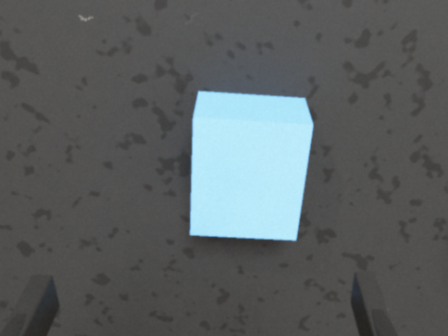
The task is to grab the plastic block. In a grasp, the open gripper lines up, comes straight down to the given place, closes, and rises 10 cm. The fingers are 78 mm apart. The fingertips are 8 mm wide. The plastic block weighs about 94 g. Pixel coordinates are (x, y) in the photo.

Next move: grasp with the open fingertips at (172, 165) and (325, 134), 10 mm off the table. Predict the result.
It's held firmly, and lifts cleanly.
